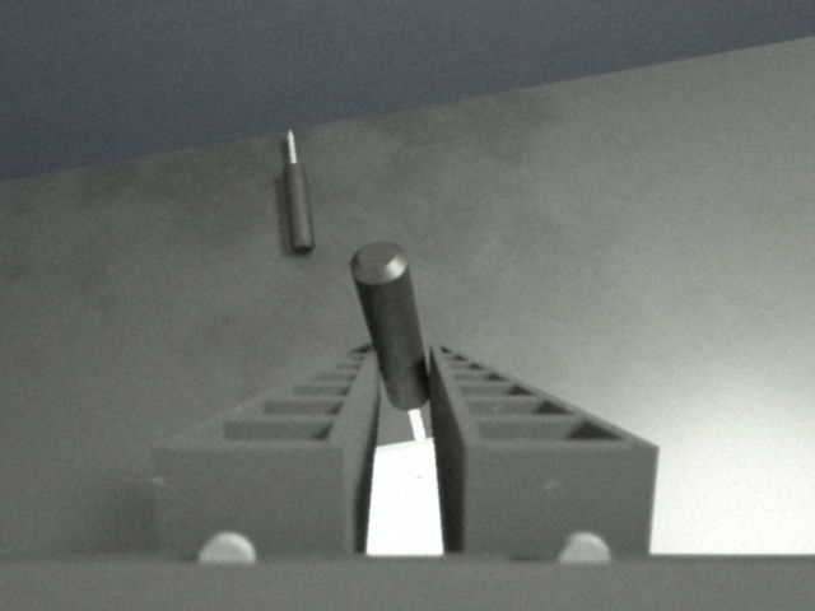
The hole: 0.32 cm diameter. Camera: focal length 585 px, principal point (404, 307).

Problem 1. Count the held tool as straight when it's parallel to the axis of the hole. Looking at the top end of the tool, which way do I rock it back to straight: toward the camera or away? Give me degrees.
Toward the camera, 8.6°

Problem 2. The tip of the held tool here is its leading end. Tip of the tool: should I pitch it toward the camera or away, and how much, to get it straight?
Away, 8.6°

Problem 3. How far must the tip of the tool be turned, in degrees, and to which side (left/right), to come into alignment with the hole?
8.3 degrees, left

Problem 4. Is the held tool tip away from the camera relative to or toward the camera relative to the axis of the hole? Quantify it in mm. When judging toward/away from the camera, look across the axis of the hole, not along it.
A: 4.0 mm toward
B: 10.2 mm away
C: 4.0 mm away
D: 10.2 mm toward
B

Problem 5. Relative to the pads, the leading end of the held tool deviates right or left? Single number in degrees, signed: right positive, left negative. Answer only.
7.4

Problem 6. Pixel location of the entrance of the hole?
(419, 480)

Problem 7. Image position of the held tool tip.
(421, 443)

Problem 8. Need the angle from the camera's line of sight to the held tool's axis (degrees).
27.0°

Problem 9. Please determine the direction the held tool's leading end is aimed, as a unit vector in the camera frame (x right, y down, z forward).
[0.13, 0.63, 0.76]

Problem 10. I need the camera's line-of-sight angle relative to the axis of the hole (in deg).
13.8°

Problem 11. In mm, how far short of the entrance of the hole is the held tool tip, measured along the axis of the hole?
Can't tell exactly from nearly end-on: roughly 0 to 8 mm. A look from the side would help.

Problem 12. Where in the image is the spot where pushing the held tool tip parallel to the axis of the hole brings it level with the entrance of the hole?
(421, 445)
